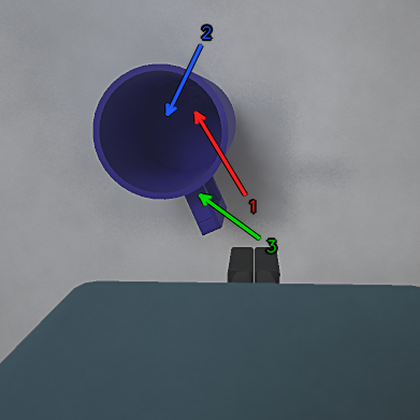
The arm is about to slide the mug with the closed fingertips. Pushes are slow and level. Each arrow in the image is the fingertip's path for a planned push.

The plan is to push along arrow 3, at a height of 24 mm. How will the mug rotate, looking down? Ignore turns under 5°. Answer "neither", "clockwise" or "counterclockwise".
clockwise
